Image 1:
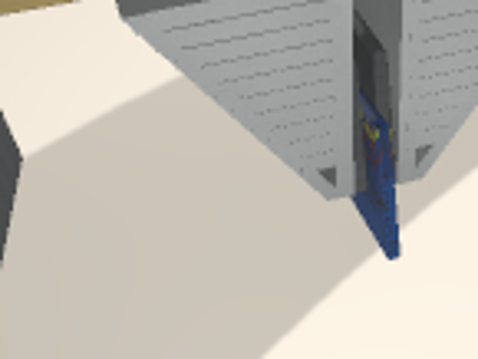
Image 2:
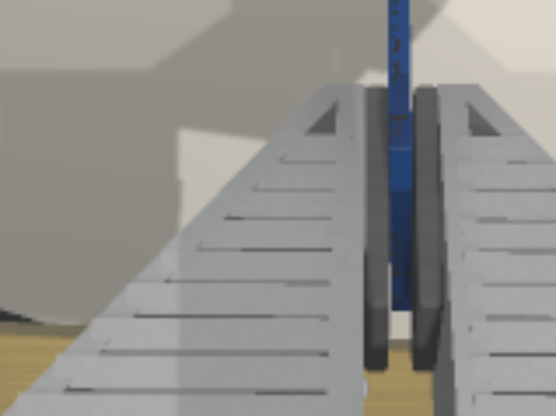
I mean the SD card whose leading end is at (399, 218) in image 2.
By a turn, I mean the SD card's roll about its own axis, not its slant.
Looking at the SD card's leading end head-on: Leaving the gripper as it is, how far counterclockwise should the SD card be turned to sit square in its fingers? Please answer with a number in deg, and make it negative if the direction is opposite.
0.0

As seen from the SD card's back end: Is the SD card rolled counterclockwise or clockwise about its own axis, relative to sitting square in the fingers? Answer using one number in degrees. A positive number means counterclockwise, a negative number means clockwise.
0.0
